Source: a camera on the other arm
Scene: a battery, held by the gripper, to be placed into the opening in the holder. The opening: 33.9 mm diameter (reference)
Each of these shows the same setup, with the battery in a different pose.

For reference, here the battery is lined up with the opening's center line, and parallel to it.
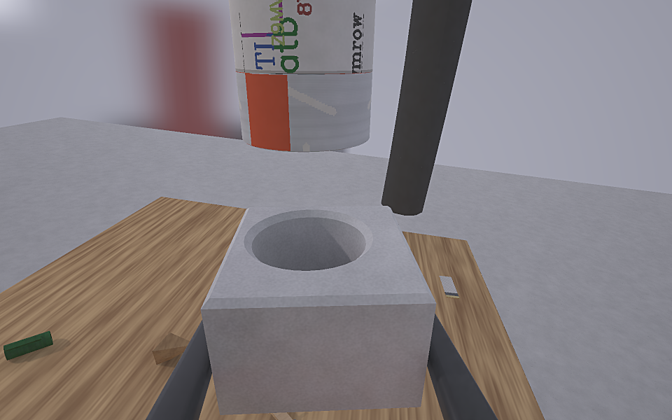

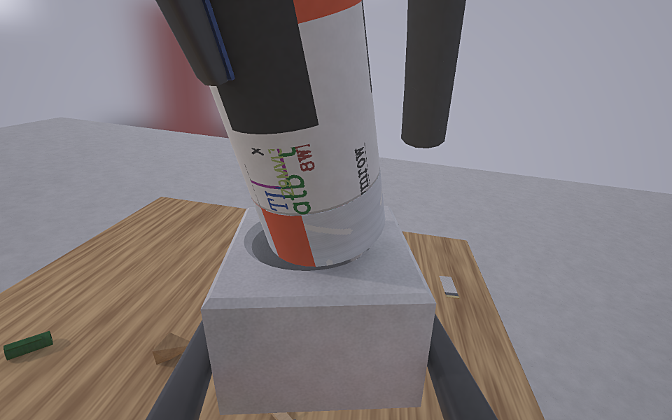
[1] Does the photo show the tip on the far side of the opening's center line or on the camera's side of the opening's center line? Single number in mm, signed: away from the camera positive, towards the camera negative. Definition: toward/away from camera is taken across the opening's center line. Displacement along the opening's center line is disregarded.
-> -5
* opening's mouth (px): (309, 235)
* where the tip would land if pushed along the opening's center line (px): (325, 242)

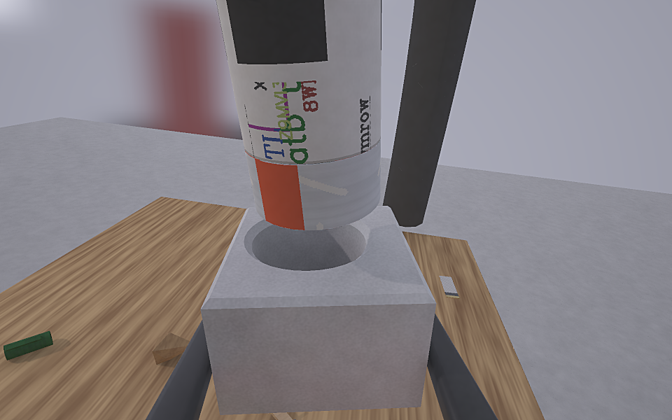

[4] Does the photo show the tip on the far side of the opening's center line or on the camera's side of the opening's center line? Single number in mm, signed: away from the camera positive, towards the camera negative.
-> -6
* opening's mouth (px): (309, 235)
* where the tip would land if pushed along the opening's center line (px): (318, 244)

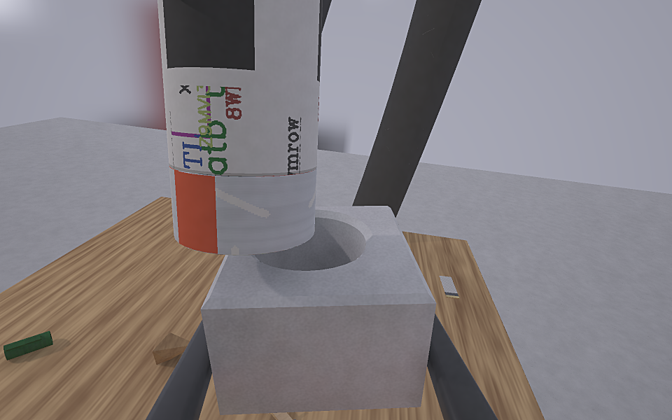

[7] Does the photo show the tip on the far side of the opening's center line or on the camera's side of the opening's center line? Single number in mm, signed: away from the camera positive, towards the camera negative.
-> -13
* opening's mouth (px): (309, 235)
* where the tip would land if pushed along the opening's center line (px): (250, 262)
